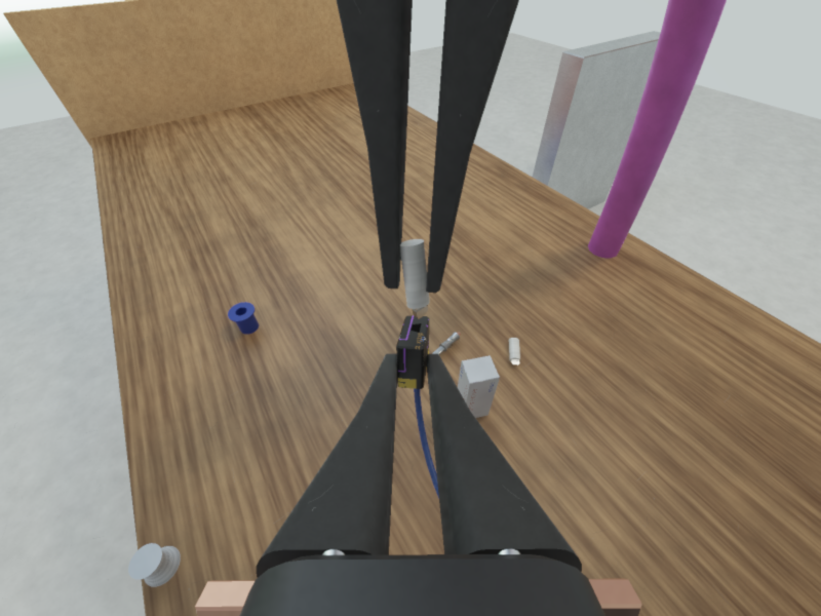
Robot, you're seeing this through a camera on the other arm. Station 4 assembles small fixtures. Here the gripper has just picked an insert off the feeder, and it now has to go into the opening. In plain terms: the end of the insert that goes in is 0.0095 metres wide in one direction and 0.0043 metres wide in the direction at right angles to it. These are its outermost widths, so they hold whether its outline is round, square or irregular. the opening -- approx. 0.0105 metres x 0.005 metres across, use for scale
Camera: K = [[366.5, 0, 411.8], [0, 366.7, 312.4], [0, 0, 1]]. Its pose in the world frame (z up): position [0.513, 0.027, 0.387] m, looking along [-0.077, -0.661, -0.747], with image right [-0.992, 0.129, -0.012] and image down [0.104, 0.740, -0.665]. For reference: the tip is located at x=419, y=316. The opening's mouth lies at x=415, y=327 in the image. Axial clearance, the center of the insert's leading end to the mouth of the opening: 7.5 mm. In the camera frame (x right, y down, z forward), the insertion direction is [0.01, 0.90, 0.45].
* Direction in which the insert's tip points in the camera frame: [0.11, 0.90, 0.42]
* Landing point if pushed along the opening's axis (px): x=419, y=328
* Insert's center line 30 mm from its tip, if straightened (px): x=420, y=261
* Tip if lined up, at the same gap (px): x=415, y=315
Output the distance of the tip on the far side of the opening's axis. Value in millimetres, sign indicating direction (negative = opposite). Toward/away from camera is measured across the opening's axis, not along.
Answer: -1
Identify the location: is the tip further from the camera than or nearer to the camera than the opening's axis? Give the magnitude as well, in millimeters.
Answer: Nearer, 1 mm
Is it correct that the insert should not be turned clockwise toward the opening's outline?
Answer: Yes
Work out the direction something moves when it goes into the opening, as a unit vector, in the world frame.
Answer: [0.05, 0.37, -0.93]
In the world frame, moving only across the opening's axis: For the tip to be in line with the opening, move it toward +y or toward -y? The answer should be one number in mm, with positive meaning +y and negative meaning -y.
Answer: -1
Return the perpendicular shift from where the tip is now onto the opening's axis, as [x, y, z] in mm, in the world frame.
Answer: [2.0, -1.5, -0.5]
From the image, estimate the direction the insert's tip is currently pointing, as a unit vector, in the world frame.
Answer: [-0.05, 0.40, -0.91]
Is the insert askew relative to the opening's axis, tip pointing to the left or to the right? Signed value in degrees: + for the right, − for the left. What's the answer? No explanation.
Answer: 6
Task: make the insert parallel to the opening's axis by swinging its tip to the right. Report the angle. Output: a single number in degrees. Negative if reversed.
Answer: -6
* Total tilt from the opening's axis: 6 deg
